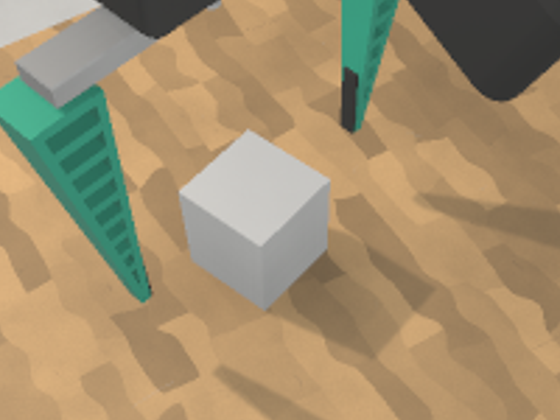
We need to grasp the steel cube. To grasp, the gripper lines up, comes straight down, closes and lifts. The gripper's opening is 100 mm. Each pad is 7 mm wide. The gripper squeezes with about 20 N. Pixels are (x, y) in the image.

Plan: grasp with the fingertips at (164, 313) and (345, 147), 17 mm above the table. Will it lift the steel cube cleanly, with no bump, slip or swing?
Yes
